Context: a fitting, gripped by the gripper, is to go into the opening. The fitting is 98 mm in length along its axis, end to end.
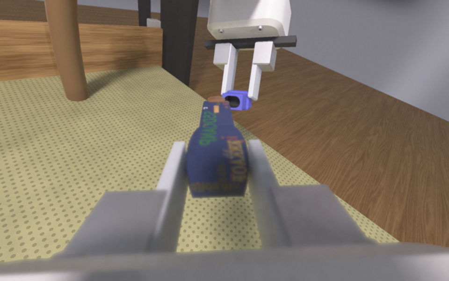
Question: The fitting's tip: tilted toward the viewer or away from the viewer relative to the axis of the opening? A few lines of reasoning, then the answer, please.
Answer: Tip at (216, 101)
50 mm back along its center line: (216, 128)
If it were straight, that would be at (173, 111)
The difference has a component of 30.5 px toward the viewer
At about 1.52 px/mm, that's 30.5 / 1.52 = 20.1 mm
Its rear end leans asin(20.1 / 50) = 24° that way, so its tip points away from the viewer
Final answer: away
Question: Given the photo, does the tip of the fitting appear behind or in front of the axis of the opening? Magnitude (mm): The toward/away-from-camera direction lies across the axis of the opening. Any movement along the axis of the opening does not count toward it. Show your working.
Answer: Tip at (216, 101), opening at (231, 101)
Gap along the axis ≈ 21.9 mm
Pushed straight in, it lands at (227, 99)
Its miss has a component of 3.1 px away from the viewer
Scale that way ≈ 1.06 px/mm
Offset = 3.1 / 1.06 = 2.9 mm
Final answer: 2.9 mm behind
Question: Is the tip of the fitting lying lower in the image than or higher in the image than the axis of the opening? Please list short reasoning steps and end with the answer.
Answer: Tip at (216, 101), opening at (231, 101)
Gap along the axis ≈ 21.9 mm
Pushed straight in, it lands at (227, 99)
Its miss has a component of 3.3 px toward the top of the picture
Scale that way ≈ 1.18 px/mm
Offset = 3.3 / 1.18 = 2.8 mm
Final answer: higher
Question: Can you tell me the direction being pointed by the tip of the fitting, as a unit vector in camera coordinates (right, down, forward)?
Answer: [-0.04, -0.46, 0.88]
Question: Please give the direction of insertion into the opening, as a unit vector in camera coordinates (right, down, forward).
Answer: [0.43, -0.27, 0.86]
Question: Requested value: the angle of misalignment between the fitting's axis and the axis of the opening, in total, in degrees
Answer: 29
